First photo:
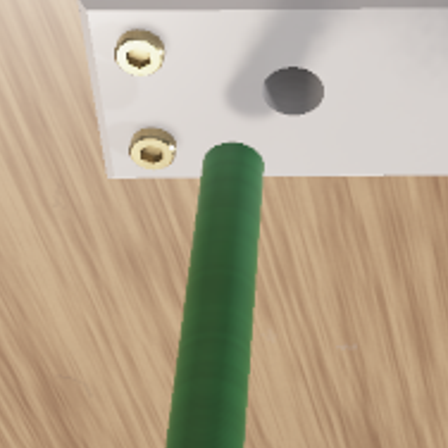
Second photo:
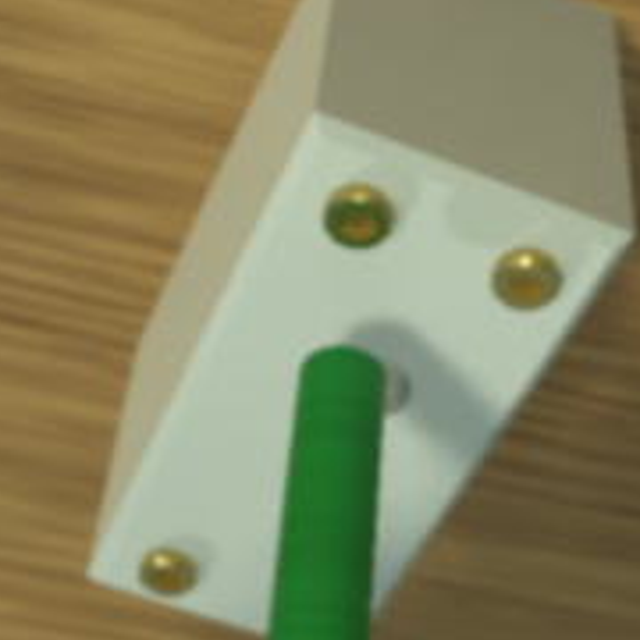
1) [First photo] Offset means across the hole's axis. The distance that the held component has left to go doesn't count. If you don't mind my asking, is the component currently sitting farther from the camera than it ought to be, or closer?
farther

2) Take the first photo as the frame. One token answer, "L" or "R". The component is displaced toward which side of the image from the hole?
L
